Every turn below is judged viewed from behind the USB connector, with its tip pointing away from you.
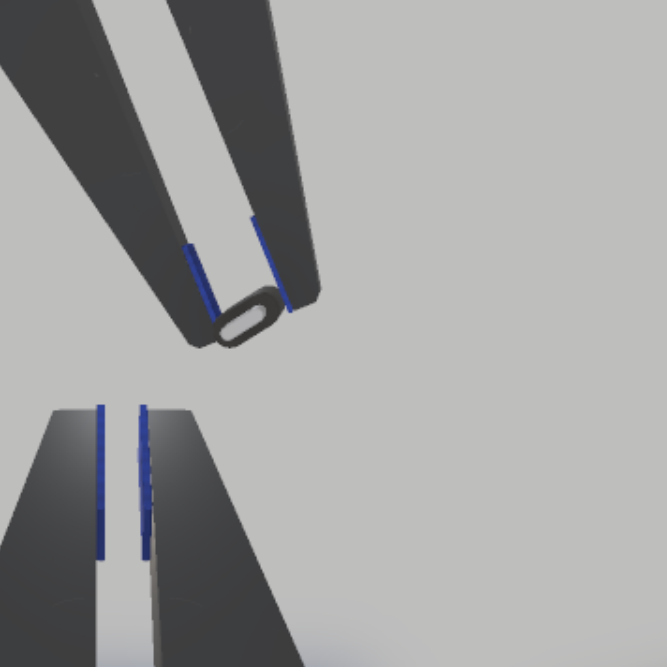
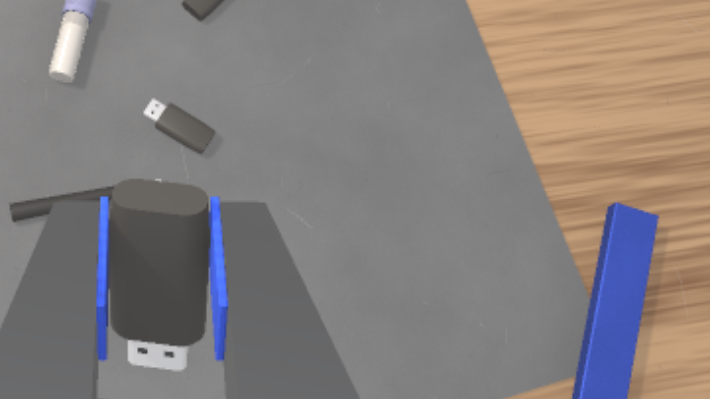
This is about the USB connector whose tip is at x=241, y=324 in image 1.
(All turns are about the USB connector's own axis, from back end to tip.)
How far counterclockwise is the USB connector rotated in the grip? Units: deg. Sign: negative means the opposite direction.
-10.4
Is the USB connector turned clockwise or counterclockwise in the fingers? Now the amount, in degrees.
clockwise, 10.4°
